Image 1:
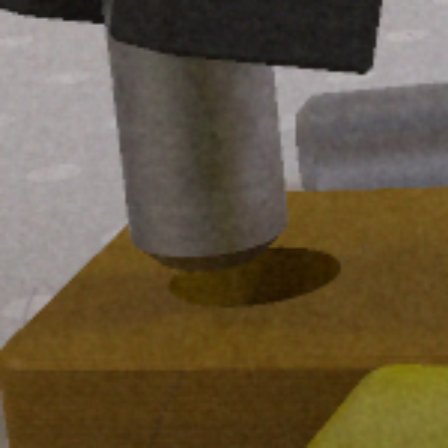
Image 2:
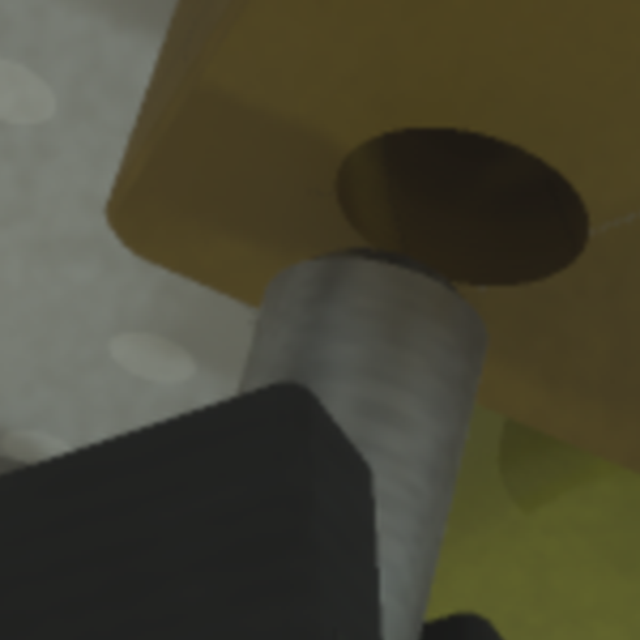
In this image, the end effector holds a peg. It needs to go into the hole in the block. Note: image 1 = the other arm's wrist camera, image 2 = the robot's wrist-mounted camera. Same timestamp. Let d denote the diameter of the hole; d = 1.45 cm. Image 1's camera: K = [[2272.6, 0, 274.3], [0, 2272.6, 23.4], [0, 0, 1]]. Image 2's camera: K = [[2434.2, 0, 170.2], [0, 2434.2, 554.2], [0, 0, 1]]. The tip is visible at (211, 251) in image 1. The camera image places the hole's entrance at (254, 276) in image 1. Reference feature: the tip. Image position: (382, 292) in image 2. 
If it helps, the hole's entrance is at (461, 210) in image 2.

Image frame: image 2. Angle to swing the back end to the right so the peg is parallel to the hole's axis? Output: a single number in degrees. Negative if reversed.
-1
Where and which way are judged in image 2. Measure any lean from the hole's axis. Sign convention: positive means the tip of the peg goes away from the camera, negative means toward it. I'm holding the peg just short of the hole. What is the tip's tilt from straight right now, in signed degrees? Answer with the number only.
-2
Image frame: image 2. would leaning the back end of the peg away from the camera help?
no
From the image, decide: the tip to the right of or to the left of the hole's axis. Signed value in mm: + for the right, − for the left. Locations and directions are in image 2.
-3.0
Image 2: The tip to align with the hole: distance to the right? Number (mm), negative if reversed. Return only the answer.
3.0
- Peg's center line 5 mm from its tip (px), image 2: (363, 367)
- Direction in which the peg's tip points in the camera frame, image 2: [0.25, -0.88, 0.40]
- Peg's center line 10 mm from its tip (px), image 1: (199, 134)
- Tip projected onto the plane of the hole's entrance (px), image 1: (217, 296)
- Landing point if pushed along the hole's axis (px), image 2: (398, 237)
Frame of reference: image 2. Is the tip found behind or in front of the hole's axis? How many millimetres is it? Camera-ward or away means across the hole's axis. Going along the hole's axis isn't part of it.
4.2 mm behind
